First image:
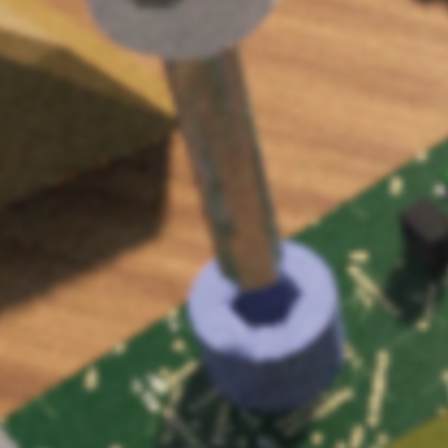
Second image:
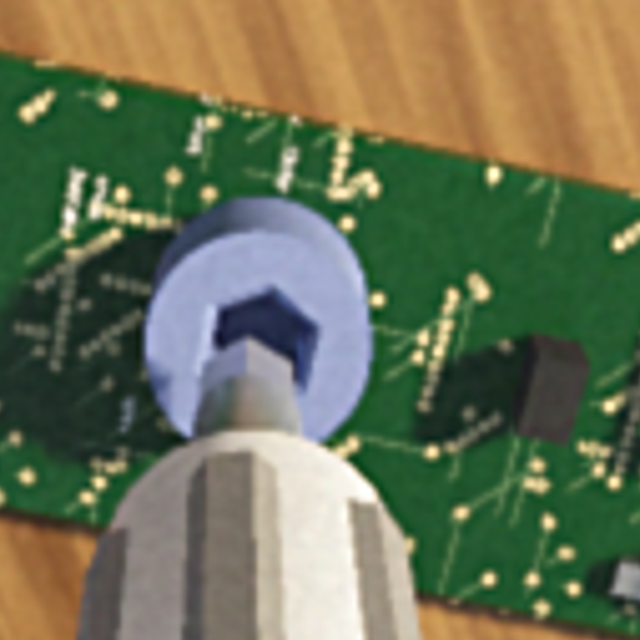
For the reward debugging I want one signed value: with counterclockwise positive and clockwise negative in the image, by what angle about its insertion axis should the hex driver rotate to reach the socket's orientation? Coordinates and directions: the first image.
-11°
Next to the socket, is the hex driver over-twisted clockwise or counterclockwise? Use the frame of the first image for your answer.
counterclockwise
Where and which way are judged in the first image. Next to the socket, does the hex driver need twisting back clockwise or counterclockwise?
clockwise
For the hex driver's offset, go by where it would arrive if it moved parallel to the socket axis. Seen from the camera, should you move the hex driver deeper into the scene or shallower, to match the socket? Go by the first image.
Deeper
